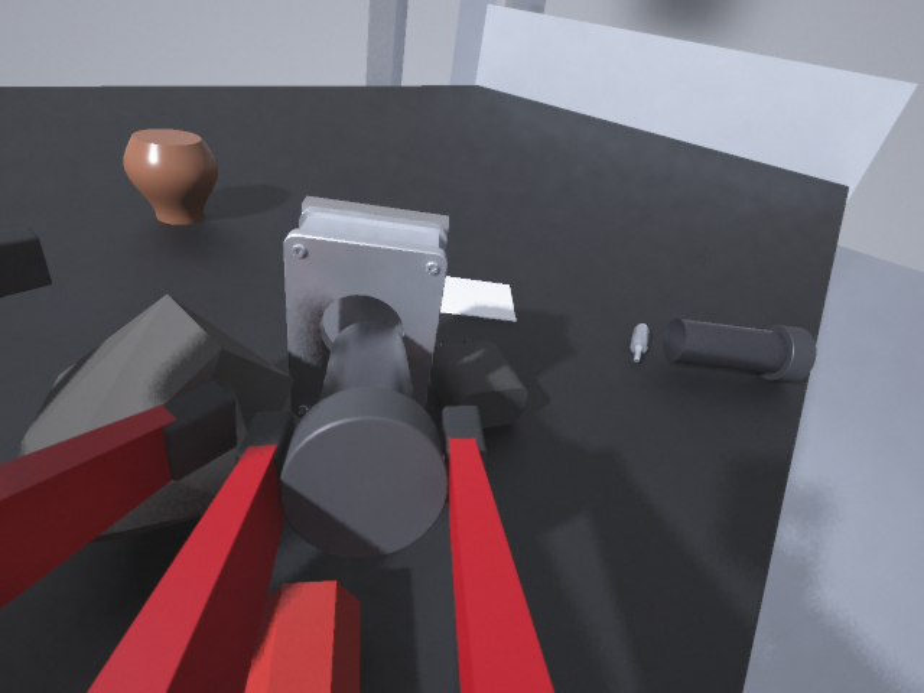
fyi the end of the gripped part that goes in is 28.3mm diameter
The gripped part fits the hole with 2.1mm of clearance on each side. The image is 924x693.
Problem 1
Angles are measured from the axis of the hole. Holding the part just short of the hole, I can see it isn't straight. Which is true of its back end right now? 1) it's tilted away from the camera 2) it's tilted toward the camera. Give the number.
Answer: 2
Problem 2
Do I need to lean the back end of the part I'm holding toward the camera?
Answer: No.
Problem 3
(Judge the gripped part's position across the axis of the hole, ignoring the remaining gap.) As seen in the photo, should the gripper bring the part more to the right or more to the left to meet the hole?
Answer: It should bring it more to the left.
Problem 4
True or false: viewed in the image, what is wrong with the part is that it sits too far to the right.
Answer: True
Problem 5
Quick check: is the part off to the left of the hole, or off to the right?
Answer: It's off to the right.
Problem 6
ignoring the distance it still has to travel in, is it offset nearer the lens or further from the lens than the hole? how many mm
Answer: further from the lens, 4.0 mm
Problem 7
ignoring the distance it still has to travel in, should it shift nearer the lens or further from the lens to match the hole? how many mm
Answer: nearer the lens, 4.0 mm
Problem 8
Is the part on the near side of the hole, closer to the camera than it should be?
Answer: No
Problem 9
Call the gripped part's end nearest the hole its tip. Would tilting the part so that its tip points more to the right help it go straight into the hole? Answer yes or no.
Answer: yes
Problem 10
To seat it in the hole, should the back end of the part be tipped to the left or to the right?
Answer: left
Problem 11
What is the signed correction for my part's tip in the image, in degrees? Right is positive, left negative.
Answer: 3°
